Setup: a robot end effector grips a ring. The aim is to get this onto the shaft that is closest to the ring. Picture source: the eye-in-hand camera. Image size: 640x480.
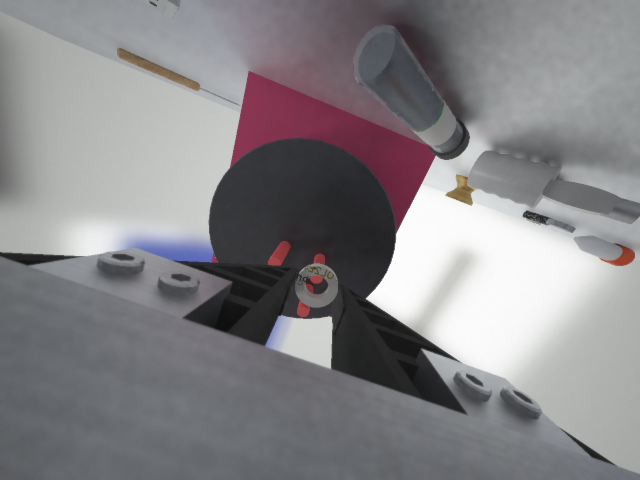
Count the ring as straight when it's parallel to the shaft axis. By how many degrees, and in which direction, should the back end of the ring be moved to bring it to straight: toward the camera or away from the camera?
11°, away from the camera
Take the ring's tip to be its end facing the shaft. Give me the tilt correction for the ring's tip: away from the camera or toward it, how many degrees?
Toward the camera, 11°
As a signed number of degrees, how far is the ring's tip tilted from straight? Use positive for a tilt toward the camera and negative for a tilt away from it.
-11°
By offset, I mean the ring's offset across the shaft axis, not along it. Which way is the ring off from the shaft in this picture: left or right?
right
